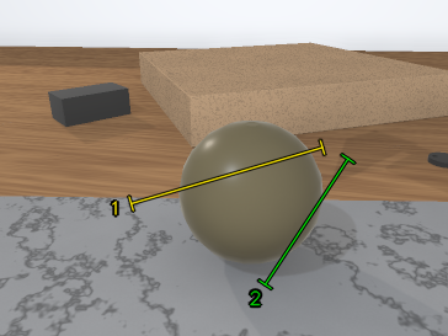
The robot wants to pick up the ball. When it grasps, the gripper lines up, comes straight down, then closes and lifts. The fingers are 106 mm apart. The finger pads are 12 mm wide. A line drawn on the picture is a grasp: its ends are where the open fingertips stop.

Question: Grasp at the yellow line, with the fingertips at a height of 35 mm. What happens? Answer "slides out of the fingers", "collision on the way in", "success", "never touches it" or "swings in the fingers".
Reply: success
